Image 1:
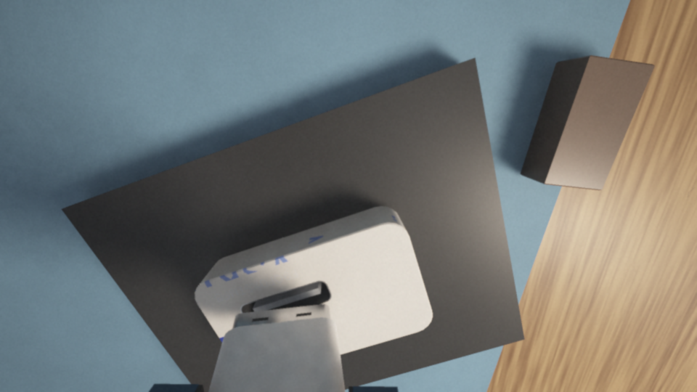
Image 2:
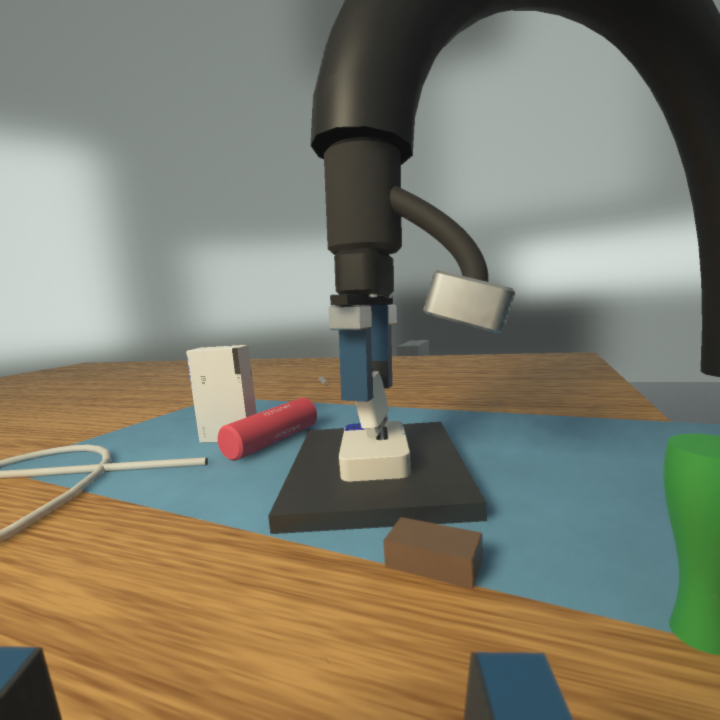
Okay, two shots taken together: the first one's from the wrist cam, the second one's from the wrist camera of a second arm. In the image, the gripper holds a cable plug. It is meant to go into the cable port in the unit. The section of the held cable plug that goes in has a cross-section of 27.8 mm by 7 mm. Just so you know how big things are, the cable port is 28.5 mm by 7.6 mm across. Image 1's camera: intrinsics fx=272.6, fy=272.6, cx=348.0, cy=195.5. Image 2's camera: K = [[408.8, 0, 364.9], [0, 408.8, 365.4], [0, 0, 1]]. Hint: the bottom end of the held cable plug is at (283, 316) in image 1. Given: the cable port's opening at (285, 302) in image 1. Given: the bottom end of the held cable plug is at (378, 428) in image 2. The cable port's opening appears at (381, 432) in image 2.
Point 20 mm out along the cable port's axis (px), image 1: (270, 359)
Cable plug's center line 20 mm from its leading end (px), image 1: (279, 385)
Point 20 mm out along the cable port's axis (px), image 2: (379, 404)
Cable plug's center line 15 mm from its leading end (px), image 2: (373, 407)
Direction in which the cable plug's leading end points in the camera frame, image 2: [0.24, 0.94, 0.23]
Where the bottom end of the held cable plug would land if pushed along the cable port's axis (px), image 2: (378, 432)
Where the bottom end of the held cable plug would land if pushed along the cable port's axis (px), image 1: (285, 308)
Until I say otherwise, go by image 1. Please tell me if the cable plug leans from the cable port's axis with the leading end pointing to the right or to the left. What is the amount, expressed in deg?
Left, 9.1°
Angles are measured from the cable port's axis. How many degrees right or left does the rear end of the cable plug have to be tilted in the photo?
9.1° left.
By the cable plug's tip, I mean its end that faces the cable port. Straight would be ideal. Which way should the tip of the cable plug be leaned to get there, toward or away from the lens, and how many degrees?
Away from the lens, 5.2°
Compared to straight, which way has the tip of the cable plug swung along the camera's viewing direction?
Toward the camera
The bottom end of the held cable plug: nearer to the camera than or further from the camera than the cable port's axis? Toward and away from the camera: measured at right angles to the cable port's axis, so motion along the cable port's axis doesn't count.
Further
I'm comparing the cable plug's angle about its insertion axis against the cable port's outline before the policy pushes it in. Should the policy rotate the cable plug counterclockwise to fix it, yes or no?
Yes.
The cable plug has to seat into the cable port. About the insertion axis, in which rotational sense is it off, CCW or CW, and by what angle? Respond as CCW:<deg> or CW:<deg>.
CW:19.7
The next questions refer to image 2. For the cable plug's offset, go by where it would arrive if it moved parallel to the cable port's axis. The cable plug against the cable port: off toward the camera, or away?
away
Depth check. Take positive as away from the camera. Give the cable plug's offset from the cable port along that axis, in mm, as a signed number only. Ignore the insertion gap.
+0.9
